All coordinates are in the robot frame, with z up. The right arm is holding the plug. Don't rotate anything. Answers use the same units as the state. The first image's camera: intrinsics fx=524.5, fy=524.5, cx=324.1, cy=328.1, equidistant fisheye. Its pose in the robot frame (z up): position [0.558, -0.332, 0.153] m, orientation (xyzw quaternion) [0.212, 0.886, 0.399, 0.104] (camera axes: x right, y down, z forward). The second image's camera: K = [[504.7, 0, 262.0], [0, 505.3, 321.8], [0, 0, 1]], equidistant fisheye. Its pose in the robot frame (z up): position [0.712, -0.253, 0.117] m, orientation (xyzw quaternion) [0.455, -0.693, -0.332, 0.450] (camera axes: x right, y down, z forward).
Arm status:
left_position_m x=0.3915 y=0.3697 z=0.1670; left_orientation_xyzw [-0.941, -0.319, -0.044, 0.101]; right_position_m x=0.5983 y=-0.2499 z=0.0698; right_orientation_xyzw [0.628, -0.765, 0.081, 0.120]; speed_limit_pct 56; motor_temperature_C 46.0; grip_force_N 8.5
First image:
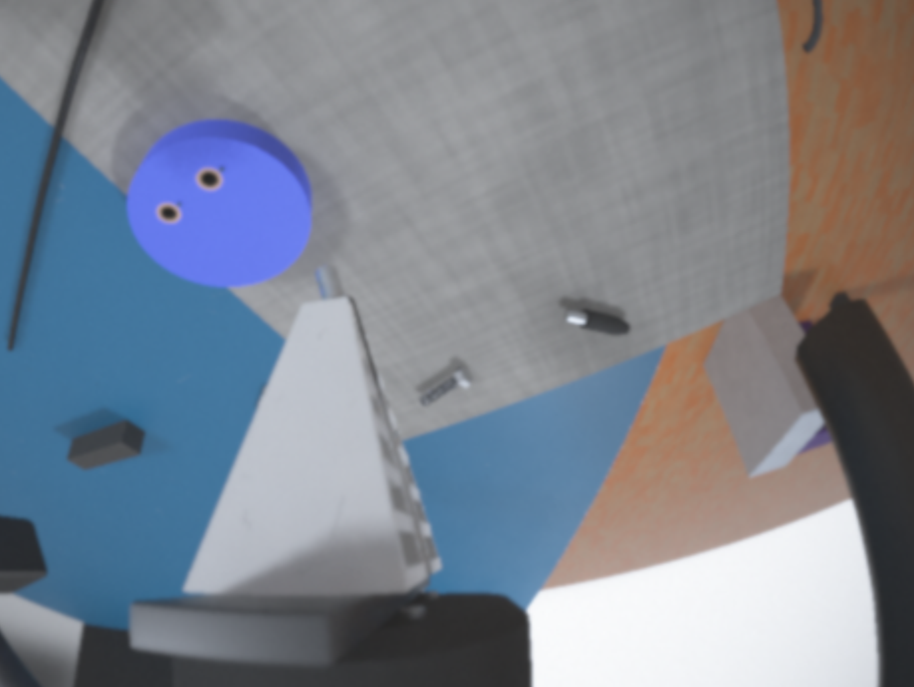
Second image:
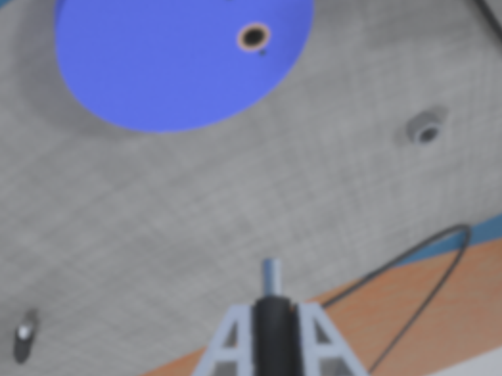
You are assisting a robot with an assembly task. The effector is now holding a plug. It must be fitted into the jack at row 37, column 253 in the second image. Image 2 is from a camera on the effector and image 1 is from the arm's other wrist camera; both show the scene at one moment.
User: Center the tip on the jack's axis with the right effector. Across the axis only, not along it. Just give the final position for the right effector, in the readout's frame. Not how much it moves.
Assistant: x=0.6318 y=-0.2666 z=0.0698

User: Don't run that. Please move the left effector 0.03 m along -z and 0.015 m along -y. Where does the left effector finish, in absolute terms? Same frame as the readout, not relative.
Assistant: x=0.3915 y=0.3547 z=0.1370
